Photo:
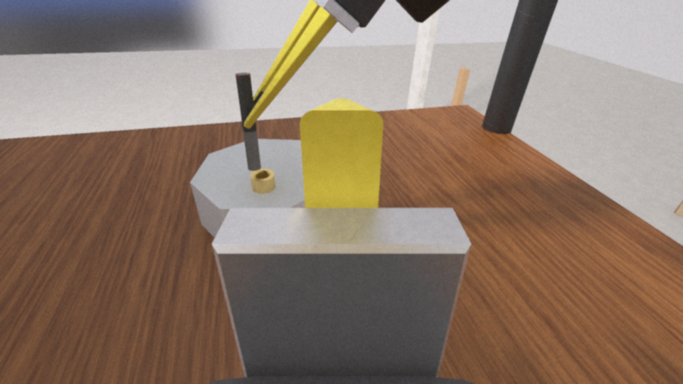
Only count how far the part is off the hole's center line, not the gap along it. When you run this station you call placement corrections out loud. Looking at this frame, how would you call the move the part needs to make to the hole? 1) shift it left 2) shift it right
2
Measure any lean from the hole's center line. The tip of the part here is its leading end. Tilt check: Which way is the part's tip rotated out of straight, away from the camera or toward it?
The tip is rotated 7° toward the camera.
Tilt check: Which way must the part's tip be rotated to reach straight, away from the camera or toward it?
The tip must be rotated 7° away from the camera.
